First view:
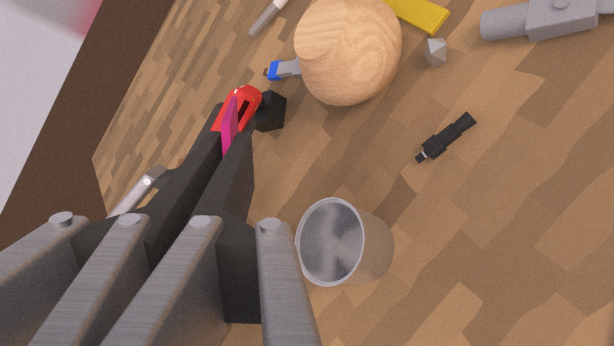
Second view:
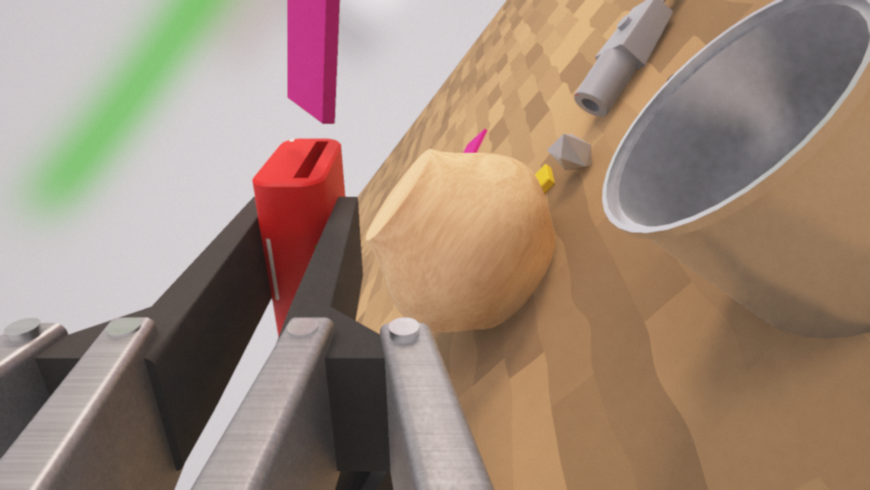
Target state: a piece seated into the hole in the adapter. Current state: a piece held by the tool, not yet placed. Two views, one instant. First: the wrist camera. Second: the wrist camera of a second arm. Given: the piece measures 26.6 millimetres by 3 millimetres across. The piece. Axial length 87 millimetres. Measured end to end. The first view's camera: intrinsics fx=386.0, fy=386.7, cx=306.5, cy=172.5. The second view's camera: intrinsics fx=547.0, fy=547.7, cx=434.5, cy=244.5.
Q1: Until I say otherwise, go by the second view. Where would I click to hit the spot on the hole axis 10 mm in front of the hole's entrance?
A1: [307, 117]
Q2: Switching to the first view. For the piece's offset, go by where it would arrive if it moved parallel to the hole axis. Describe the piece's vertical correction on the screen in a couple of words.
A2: Move it down
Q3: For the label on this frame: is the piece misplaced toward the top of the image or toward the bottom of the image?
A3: Top
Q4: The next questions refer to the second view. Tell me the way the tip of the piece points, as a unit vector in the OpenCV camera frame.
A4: [-0.12, 0.90, 0.42]
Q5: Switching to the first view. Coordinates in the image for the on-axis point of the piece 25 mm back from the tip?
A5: [233, 129]
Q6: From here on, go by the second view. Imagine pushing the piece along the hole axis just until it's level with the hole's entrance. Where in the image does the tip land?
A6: [314, 155]
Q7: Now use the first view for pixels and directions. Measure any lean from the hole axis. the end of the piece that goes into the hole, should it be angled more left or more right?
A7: right
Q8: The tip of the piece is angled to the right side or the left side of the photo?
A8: It is angled to the left side.
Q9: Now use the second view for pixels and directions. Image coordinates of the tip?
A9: [309, 110]
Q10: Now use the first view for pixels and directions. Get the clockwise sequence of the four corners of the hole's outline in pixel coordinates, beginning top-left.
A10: [244, 99], [250, 102], [228, 142], [223, 139]
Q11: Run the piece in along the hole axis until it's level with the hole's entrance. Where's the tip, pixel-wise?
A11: [238, 117]
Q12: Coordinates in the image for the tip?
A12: [235, 120]
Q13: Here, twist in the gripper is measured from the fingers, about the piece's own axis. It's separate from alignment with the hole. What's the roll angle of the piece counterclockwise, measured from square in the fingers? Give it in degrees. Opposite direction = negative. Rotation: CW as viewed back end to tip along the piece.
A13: 0
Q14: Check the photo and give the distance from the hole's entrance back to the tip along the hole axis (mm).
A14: 11.1
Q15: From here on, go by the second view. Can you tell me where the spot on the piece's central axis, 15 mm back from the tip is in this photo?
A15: [310, 43]
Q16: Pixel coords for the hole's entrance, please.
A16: [312, 158]
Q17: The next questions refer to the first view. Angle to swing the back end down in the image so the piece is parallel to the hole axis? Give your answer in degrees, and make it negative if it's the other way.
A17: -1
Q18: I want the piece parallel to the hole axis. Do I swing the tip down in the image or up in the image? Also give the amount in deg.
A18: 1 degree down
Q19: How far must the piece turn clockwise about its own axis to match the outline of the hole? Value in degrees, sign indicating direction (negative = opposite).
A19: 30
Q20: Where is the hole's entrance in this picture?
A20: [236, 121]
